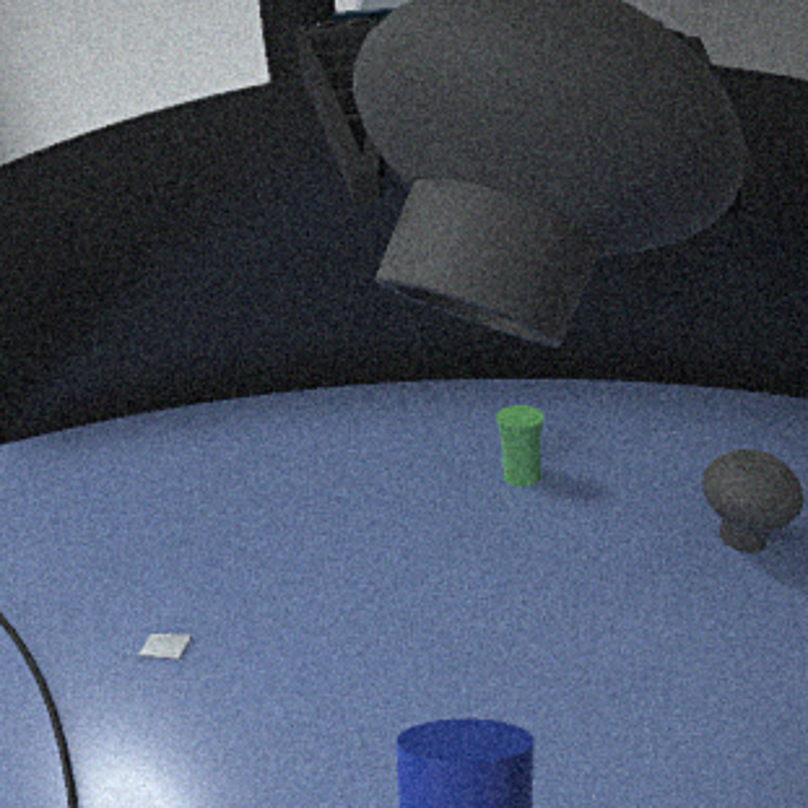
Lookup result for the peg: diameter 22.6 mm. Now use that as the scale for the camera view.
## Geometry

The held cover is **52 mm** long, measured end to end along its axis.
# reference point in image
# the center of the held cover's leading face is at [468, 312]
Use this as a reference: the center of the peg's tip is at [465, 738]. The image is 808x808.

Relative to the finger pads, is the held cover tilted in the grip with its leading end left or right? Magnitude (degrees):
22 degrees left
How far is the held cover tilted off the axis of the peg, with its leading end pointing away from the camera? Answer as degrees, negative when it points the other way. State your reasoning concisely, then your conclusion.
If it were straight, the held cover would be seen about 103° from end-on
It's seen about 96° from end-on
Its tail end leans 103 - 96 = 7° toward the camera, so its leading end points away from the camera
Answer: +7
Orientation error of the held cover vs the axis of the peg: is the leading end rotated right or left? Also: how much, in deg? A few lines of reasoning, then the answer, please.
Leading end at [468, 312]
50 mm back along its center line: [583, 44]
If it were straight, that would be at [456, 41]
The difference has a component of 123.9 px right
At about 6.71 px/mm, that's 123.9 / 6.71 = 18.5 mm
Its tail end leans asin(18.5 / 50) = 22° that way, so its leading end points left
Answer: 22 degrees left
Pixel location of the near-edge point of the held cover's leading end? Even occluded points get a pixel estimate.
[463, 299]
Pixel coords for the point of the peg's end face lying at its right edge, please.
[534, 738]
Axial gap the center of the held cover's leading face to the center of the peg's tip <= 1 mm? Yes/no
no
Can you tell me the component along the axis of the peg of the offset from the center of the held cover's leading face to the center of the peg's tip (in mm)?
67.7
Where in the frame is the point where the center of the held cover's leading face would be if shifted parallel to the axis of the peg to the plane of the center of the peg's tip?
[474, 741]
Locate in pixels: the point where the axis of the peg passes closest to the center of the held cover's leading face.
[458, 314]
